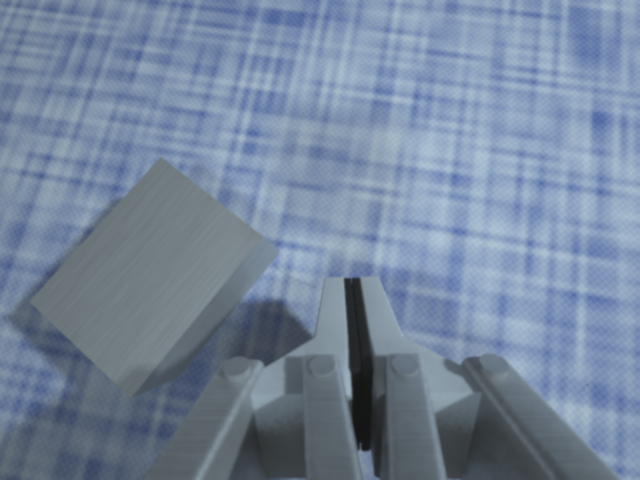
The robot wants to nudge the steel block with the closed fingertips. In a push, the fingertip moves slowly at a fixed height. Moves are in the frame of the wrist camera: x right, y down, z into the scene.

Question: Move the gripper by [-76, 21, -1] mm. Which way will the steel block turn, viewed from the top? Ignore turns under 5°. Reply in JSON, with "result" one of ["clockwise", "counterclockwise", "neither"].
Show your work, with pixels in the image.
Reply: The push goes from [351, 313] to [81, 389].
In the image, it goes mostly left.
The center of mass is at [170, 274]. Projected to the push's height, it's at [157, 271].
The push's line passes below the center of mass.
Pushing left, below the center of mass, turns it clockwise.
Answer: {"result": "clockwise"}

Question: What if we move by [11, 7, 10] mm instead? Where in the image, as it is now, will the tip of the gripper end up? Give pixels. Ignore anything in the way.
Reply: [382, 328]
